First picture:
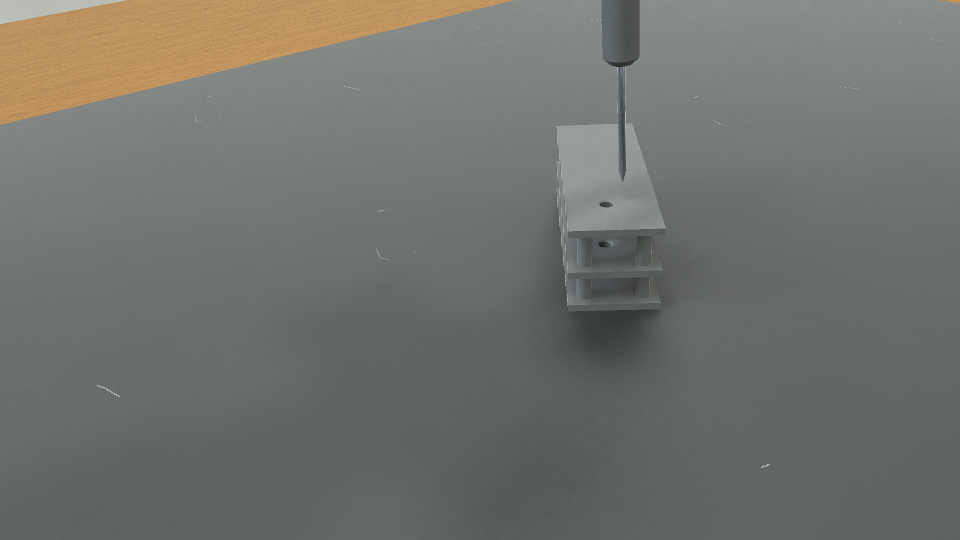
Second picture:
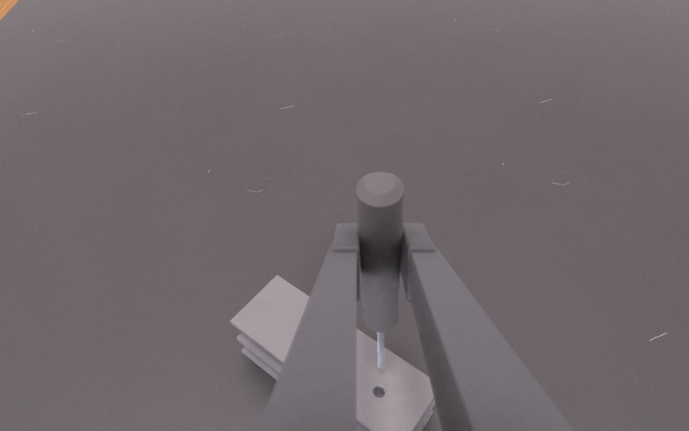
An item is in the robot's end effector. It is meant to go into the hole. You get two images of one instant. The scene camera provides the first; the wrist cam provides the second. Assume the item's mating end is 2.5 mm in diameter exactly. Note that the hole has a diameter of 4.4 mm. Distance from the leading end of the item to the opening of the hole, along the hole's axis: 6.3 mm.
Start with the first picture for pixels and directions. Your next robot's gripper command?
Tilt the item's top 3 degrees right, pivoting on its tip. Move the item 5.0 mm left and 3.6 mm towards the camera. Then slide it straight in.
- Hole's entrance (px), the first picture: (606, 203)
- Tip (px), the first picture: (622, 181)
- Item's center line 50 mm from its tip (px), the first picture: (620, 27)
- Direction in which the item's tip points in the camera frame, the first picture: [0.09, 0.86, 0.50]
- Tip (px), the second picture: (381, 369)
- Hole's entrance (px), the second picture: (379, 391)
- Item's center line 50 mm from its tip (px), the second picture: (380, 303)
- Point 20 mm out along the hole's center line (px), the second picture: (381, 368)
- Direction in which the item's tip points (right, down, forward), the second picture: [0.06, 0.64, 0.76]
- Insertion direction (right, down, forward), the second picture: [0.02, 0.66, 0.75]
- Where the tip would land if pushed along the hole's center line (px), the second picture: (380, 376)
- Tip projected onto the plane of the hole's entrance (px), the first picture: (621, 198)

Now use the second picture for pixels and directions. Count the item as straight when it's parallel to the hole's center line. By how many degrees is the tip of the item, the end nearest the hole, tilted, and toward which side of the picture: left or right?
2° to the right

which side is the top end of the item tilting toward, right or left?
left
